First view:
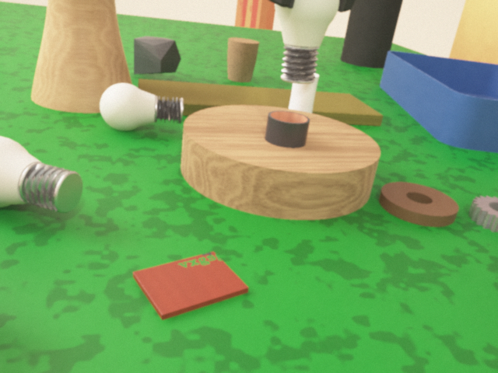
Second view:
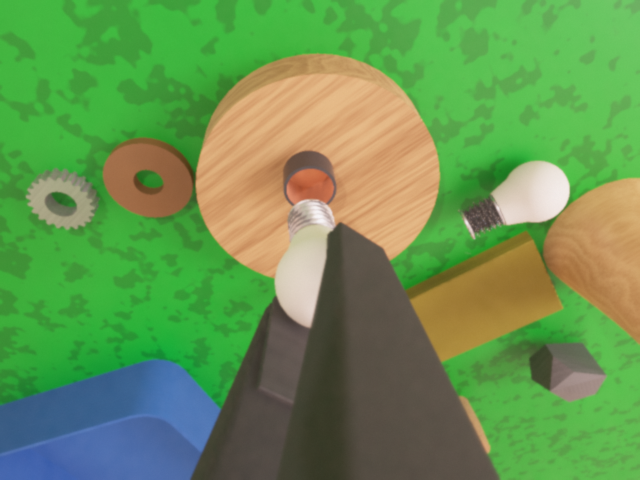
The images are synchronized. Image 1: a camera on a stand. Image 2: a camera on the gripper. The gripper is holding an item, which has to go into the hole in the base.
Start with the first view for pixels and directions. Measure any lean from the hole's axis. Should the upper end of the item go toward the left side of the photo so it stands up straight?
No
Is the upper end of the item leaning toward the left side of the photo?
Yes
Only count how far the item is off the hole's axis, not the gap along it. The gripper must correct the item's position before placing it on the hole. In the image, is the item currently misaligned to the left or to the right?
To the right
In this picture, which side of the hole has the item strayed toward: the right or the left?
It has strayed toward the right.
